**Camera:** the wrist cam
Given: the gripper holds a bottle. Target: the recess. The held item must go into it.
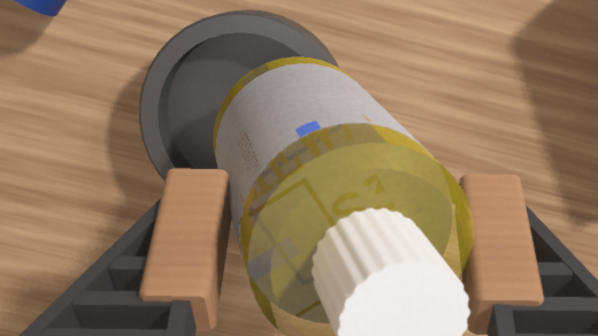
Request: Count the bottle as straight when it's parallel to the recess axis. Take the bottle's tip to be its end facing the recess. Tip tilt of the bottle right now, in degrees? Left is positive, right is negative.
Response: +14°

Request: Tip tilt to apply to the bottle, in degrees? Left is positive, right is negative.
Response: -14°

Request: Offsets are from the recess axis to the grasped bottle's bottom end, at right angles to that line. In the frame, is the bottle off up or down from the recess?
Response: down

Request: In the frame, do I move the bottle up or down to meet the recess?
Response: up

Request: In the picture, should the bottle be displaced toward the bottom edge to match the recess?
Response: No

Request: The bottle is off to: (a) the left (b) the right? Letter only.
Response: b

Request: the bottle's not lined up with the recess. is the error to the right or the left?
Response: to the right

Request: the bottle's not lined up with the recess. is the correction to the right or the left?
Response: to the left

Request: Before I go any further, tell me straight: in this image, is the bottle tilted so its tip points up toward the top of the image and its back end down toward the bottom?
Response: Yes
